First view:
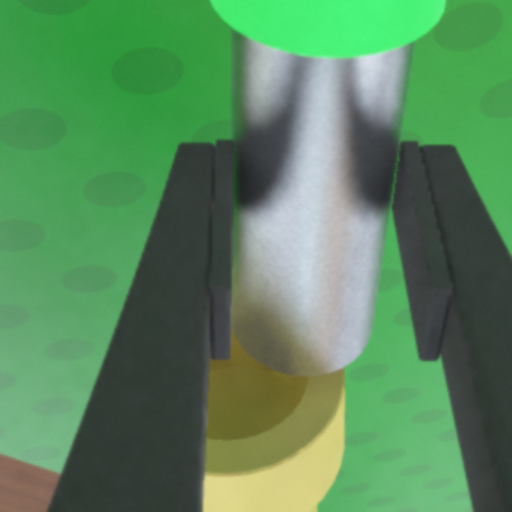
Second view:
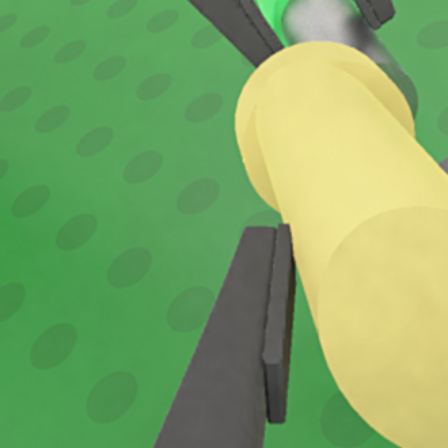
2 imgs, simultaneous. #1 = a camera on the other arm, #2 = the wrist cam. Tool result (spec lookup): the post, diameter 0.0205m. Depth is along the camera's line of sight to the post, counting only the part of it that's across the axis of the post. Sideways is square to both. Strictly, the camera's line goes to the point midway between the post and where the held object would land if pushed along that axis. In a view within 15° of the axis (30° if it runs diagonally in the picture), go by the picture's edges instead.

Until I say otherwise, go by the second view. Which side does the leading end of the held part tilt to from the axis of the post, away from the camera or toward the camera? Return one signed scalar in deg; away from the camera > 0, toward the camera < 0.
5.6
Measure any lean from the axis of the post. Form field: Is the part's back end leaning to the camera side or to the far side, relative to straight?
The back end leans 5.6° to the camera side.
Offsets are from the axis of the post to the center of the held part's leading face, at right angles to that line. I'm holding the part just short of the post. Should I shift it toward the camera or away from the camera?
I should shift it away from the camera.
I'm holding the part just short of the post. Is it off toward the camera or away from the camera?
It's off toward the camera.
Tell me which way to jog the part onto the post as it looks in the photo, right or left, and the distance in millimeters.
Right, 10.8 millimeters
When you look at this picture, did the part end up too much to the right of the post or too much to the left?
left
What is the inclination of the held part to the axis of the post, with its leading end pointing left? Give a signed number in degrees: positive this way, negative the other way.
2.7
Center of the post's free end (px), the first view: (301,314)
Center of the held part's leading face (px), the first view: (229,371)
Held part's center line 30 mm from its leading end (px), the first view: (240,501)
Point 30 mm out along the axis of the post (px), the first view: (292,431)
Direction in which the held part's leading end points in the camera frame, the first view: [-0.04, -0.85, -0.52]
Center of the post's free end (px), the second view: (370,109)
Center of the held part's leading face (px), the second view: (316,119)
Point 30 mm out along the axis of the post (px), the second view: (413,180)
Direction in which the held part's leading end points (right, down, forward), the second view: [-0.22, -0.35, 0.91]
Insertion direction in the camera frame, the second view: [-0.22, -0.45, 0.87]
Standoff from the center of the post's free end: 4.0 mm
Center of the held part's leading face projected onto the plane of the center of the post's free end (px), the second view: (312,111)
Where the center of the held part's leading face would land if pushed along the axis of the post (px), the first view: (230,354)
